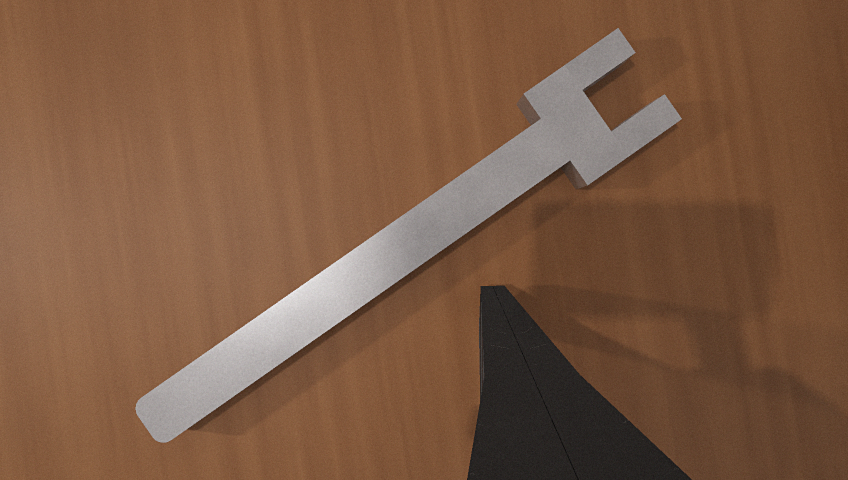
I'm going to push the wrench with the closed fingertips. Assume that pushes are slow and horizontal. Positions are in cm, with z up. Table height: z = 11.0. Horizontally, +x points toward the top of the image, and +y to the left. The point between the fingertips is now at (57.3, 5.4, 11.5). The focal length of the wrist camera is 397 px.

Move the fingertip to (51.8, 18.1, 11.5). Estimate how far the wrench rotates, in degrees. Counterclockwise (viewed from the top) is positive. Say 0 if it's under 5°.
0
